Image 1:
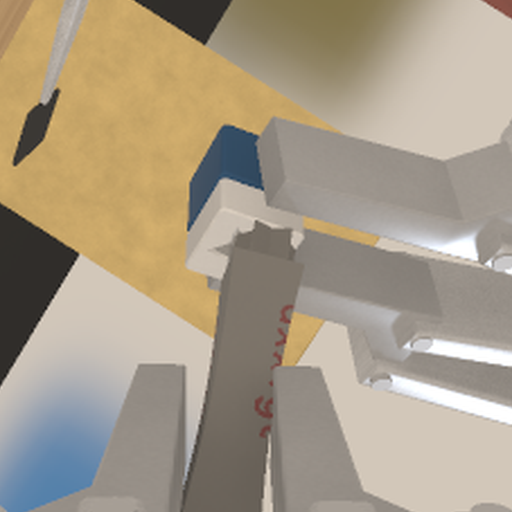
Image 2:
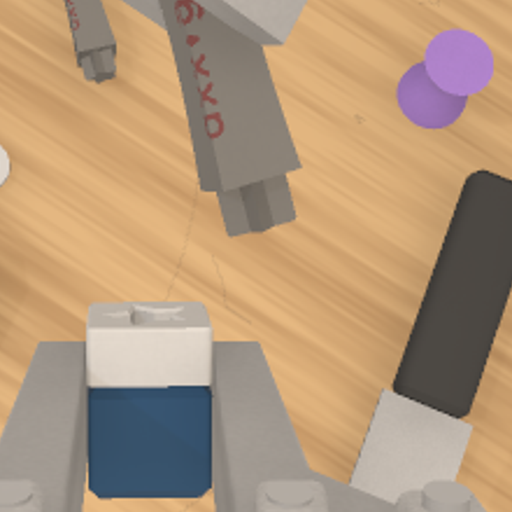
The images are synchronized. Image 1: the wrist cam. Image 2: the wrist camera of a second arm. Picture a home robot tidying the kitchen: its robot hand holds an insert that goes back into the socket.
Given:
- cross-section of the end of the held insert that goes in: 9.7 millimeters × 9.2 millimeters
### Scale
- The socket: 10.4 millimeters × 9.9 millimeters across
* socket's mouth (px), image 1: (243, 253)
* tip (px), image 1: (268, 236)
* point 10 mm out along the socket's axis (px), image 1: (243, 296)
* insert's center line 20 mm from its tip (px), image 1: (247, 349)
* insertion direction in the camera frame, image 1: [0.01, -0.76, 0.65]
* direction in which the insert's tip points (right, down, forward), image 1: [0.17, -0.87, 0.45]
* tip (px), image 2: (262, 227)
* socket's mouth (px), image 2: (148, 314)
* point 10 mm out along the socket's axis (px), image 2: (147, 241)
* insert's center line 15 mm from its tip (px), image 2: (234, 120)
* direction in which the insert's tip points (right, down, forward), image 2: [0.27, 0.95, 0.16]
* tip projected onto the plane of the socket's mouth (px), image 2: (260, 308)
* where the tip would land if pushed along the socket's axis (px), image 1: (267, 187)
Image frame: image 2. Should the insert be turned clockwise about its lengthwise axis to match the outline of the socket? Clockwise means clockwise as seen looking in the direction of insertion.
yes
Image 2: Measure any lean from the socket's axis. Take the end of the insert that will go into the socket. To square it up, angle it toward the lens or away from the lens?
Away from the lens
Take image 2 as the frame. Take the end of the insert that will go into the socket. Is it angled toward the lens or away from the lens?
Toward the lens
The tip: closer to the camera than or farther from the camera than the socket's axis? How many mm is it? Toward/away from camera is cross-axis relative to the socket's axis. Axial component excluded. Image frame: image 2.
4.3 mm farther
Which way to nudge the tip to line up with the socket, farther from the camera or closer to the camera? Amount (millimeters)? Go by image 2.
4.3 mm closer
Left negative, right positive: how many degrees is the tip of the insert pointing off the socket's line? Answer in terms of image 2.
15°
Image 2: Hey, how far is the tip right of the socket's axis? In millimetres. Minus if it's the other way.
15.5
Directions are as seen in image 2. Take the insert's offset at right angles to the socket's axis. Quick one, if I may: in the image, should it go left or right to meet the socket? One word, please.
left
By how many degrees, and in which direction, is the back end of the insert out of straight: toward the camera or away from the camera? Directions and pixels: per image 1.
13°, away from the camera
